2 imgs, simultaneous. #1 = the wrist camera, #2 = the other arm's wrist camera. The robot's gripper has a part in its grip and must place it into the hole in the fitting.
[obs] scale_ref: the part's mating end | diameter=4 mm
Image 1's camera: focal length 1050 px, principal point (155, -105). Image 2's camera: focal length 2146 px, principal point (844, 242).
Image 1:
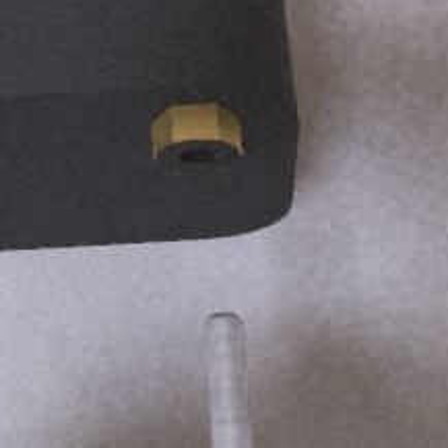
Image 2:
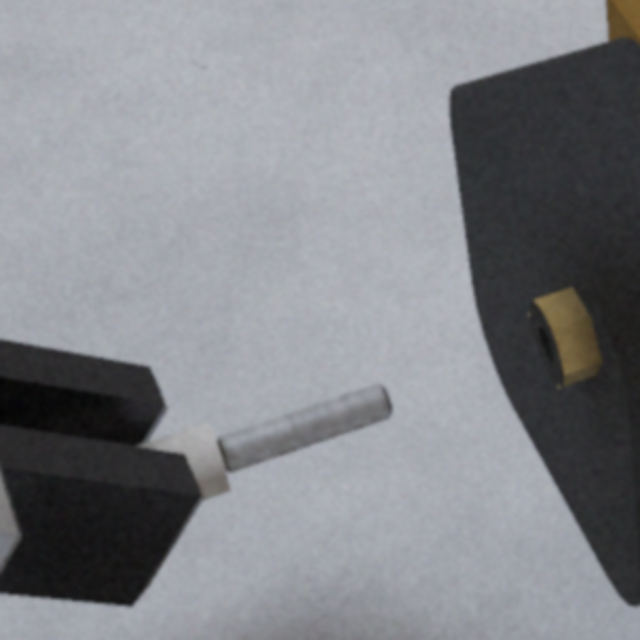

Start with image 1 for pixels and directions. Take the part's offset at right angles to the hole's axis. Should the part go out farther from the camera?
Yes

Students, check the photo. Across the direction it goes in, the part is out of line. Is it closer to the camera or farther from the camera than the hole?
Closer

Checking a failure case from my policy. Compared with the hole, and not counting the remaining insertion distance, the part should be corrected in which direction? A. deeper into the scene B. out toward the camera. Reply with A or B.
A

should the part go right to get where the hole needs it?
no

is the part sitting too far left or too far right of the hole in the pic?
too far right

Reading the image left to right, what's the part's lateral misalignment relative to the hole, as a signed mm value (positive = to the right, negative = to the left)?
+1.7 mm
